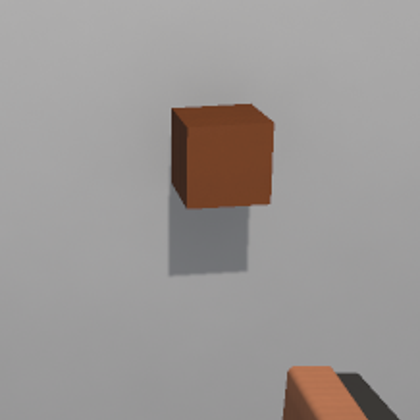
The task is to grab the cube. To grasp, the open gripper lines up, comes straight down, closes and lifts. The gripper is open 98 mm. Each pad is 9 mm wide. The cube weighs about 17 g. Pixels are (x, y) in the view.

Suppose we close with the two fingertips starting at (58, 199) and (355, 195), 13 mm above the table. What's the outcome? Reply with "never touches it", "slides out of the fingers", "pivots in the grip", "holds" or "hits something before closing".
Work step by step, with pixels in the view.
Way in: clear.
The fingers overlap it by 13 mm from their tips.
Width at the pads: 26 mm
Once gripped, the pads press on it head-on.
Weight: about 17 g
Center of mass: (219, 154), 13 mm horizontally from the middle of where it's gripped
The pads can hold that.
Answer: holds
